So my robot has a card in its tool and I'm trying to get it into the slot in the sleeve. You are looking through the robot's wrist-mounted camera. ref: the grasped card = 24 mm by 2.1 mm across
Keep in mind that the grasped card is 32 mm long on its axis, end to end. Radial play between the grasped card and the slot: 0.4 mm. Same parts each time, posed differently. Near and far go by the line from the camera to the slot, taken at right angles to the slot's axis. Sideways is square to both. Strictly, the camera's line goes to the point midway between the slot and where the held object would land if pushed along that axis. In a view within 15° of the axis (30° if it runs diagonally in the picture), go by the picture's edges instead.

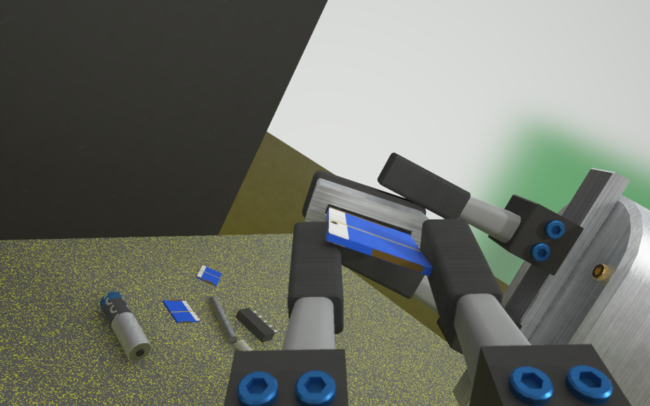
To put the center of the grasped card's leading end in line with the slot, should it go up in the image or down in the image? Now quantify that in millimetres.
0 mm
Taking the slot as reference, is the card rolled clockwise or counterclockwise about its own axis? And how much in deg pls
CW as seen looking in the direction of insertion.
Clockwise, 1°
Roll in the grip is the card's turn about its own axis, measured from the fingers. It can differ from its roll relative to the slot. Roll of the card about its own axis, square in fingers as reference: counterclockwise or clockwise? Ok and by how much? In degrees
Clockwise, 21°
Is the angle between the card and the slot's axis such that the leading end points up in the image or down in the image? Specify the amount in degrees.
0°
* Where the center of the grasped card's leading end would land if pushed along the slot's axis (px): (368, 223)

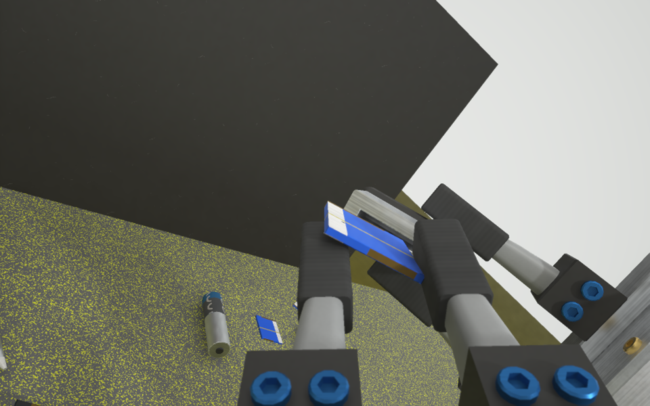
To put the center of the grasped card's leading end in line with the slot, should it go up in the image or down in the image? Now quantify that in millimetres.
Down, 4 mm
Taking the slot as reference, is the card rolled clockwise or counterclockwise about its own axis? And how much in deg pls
0°
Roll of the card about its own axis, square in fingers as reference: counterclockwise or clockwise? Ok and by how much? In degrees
Clockwise, 30°
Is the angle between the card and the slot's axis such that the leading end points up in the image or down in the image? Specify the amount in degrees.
Up, 10°
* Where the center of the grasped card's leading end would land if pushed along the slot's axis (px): (372, 222)

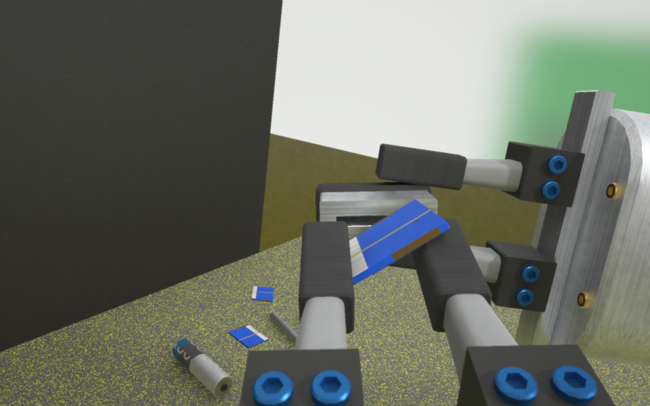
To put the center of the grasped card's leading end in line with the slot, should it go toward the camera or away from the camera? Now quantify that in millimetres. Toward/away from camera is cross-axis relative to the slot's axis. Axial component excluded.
0 mm
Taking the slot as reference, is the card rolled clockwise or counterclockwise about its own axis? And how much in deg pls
Counterclockwise, 30°
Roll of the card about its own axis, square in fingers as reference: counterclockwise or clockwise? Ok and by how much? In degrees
Counterclockwise, 30°
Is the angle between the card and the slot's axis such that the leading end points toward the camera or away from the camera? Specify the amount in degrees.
Away, 2°
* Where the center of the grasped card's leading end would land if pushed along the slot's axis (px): (377, 219)

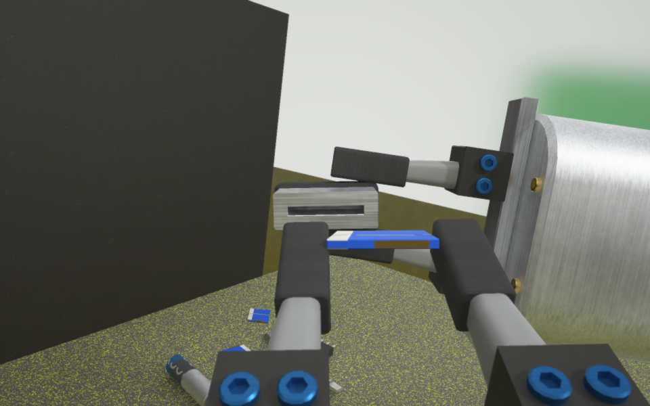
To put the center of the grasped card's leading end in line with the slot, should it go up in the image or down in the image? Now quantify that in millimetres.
Up, 3 mm
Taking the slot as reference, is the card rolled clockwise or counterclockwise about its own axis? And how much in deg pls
0°
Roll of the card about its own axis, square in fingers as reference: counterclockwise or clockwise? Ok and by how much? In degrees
0°
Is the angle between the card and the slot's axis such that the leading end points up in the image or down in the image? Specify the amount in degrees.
Down, 7°
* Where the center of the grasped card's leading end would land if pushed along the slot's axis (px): (374, 220)

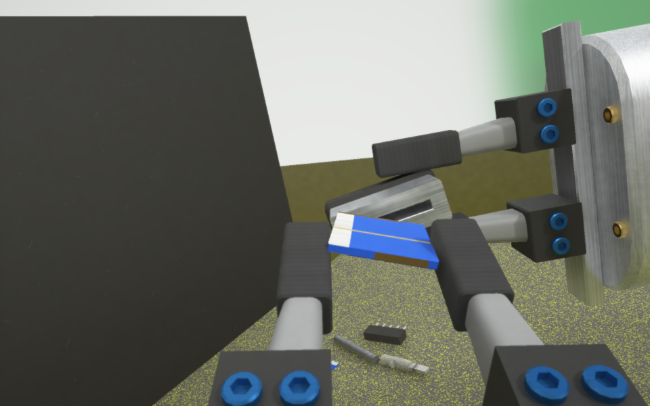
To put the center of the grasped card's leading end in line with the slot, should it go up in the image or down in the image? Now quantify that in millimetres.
0 mm
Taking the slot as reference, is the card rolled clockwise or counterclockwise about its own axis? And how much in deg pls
Clockwise, 28°
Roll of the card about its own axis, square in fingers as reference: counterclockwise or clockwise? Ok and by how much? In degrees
Clockwise, 9°
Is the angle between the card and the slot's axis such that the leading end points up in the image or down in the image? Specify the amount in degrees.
Up, 2°
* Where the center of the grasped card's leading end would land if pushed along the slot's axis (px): (377, 217)
